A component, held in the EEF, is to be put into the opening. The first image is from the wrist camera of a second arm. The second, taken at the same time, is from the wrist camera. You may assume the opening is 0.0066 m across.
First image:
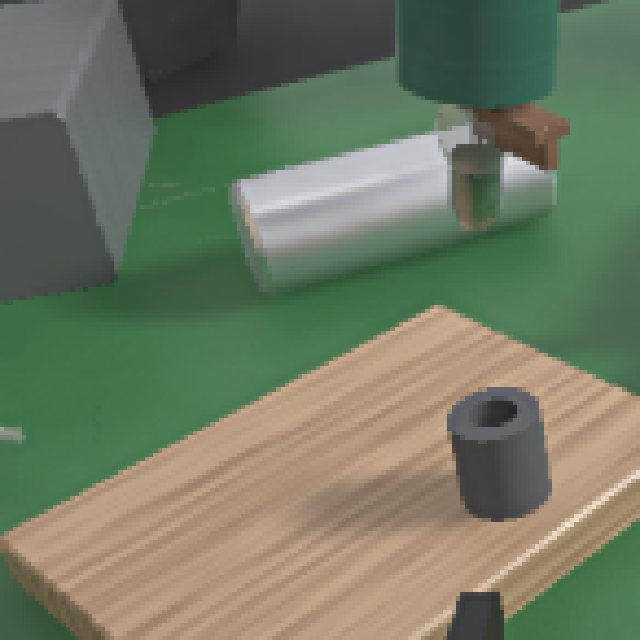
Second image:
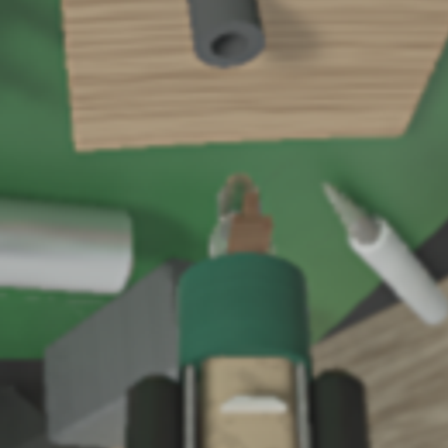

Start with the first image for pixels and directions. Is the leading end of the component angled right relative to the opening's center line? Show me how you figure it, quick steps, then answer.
Leading end at (475, 225)
20 mm back along its center line: (477, 71)
If it were straight, that would be at (449, 71)
The difference has a component of 27.4 px right
At about 8.85 px/mm, that's 27.4 / 8.85 = 3.1 mm
Its tail end leans asin(3.1 / 20) = 9° that way, so its leading end points left
=> no
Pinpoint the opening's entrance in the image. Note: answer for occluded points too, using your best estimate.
(493, 412)
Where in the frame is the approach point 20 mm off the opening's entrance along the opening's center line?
(470, 282)
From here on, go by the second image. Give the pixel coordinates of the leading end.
(239, 180)
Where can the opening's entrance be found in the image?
(229, 45)
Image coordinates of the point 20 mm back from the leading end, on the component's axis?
(243, 293)
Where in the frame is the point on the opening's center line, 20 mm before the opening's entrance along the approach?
(245, 141)
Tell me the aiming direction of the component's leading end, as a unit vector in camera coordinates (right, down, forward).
[-0.02, -0.89, 0.46]
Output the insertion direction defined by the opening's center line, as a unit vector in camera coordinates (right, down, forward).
[-0.12, -0.93, 0.35]
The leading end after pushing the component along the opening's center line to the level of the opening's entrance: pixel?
(218, 44)
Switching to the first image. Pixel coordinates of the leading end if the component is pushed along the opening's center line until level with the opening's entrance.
(505, 406)
